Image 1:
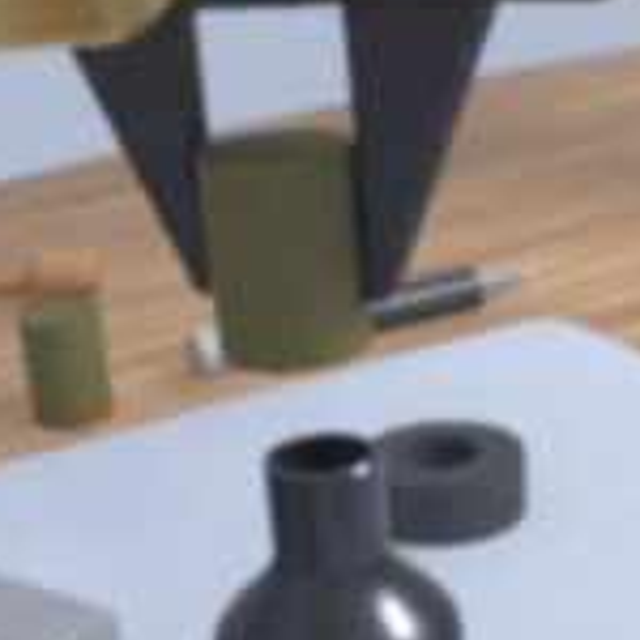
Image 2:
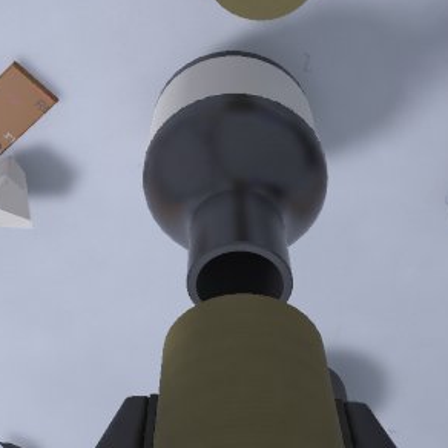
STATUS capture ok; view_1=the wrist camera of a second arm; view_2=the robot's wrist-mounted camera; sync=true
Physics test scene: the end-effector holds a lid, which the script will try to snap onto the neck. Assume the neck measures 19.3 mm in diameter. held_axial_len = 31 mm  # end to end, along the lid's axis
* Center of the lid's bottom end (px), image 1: (296, 348)
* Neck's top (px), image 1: (321, 453)
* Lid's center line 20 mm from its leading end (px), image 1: (283, 221)
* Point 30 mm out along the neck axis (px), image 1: (303, 273)
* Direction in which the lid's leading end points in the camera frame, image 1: [0.11, 0.89, 0.44]
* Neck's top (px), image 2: (239, 285)
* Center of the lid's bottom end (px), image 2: (243, 353)
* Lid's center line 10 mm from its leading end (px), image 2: (246, 417)
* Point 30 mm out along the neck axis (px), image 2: (247, 446)
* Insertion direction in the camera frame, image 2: [0.03, -0.41, 0.91]
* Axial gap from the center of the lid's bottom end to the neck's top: 20.0 mm
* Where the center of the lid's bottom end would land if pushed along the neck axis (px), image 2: (238, 260)
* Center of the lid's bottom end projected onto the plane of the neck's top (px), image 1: (308, 468)

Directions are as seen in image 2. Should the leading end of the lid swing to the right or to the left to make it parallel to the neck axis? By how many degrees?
0°

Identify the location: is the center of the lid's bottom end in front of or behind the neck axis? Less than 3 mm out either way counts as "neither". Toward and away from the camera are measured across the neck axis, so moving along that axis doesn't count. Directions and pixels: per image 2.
In front

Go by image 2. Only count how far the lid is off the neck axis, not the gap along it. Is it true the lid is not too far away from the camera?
Yes
